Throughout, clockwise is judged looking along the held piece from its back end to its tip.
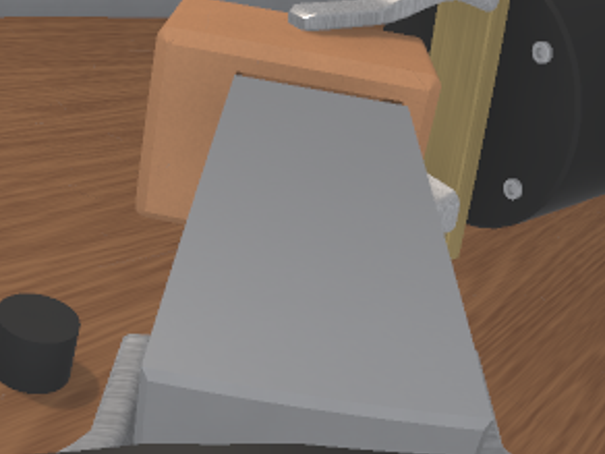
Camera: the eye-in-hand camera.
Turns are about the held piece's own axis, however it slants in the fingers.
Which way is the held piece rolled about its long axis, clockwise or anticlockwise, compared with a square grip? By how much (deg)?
clockwise, 8 degrees
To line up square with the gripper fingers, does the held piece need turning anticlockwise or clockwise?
anticlockwise
